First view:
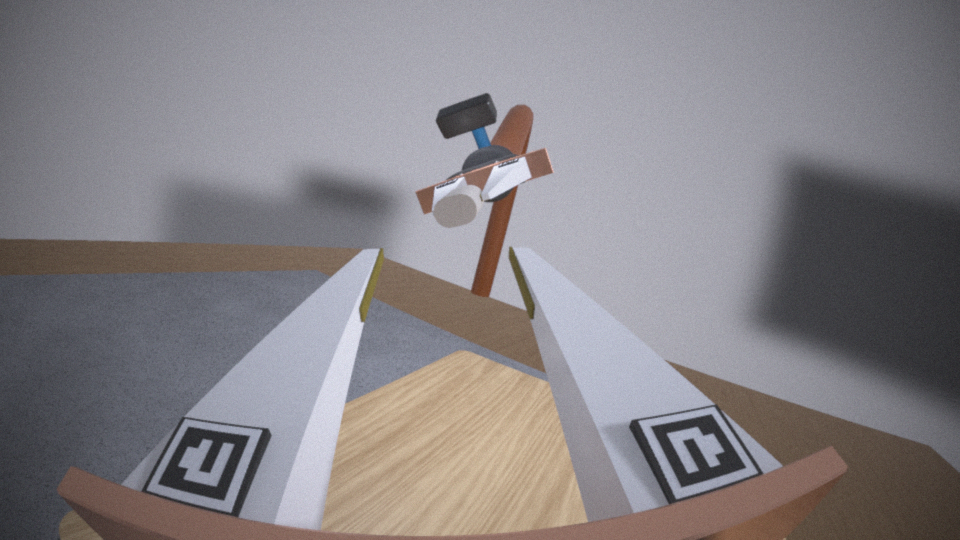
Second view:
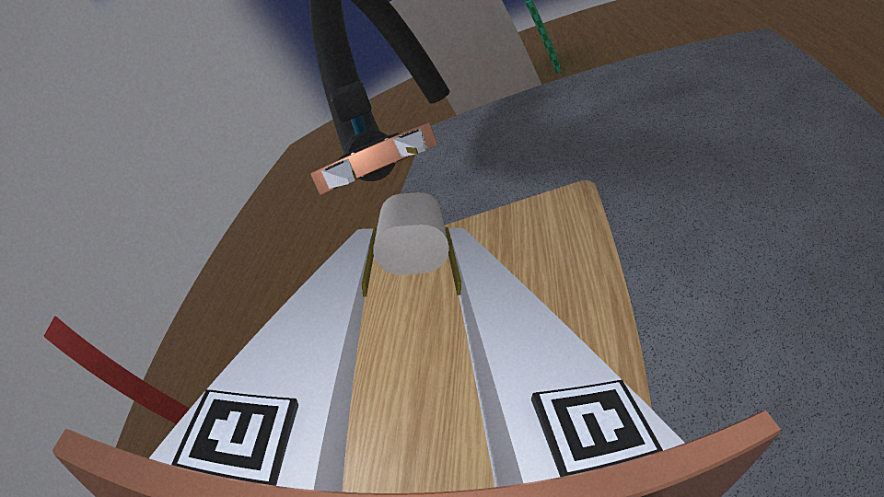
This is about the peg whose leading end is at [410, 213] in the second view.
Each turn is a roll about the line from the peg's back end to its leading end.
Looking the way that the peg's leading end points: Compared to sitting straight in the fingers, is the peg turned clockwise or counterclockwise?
counterclockwise
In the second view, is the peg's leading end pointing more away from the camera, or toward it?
away
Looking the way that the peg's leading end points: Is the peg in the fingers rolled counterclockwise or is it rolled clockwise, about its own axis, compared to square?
counterclockwise
